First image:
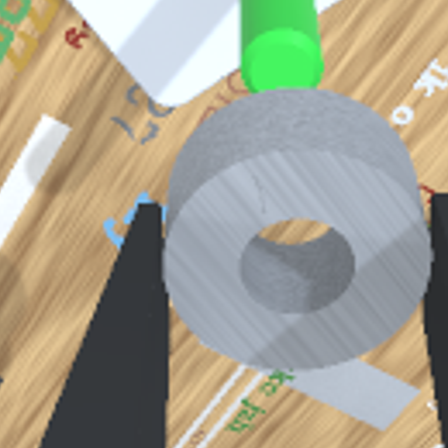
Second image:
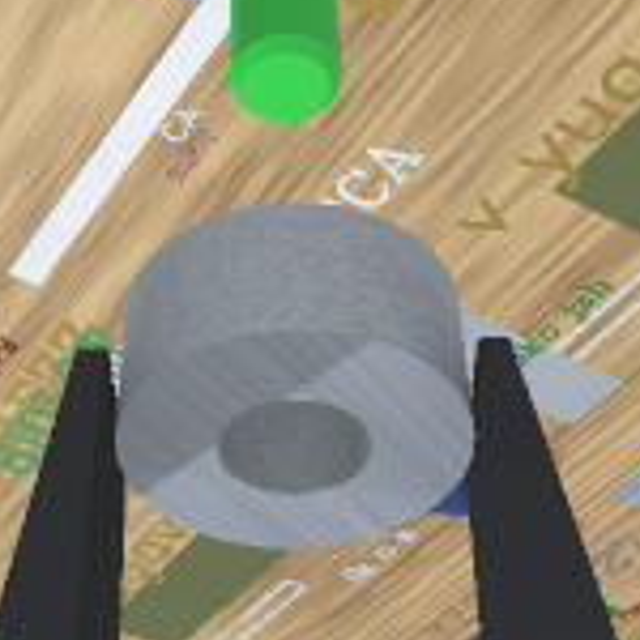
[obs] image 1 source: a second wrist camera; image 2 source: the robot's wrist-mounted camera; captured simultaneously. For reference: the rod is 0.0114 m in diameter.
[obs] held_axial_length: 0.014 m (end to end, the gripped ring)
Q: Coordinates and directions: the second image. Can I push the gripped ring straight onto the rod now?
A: Yes. It's lined up and straight, so guide it straight on.
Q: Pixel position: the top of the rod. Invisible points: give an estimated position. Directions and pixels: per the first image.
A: [282, 72]
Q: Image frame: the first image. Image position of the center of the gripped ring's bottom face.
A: [291, 199]
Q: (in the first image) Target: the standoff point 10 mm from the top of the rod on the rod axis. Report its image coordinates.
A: [284, 108]
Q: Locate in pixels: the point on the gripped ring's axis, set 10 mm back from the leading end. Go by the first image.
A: [295, 247]
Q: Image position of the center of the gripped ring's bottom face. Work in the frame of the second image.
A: [292, 321]
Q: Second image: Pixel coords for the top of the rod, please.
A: [286, 88]
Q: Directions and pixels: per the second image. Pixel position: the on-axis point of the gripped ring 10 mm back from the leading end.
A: [294, 411]
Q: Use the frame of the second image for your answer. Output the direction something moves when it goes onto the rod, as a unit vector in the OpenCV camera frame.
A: [-0.01, -0.76, 0.65]
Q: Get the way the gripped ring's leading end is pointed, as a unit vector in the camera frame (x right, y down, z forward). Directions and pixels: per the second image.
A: [-0.01, -0.77, 0.64]
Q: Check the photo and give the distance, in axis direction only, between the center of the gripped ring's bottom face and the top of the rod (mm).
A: 31.6 mm
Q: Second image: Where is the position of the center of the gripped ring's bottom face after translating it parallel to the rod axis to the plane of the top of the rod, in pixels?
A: [286, 86]
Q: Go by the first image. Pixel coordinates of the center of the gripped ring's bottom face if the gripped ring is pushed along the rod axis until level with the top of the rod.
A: [282, 74]
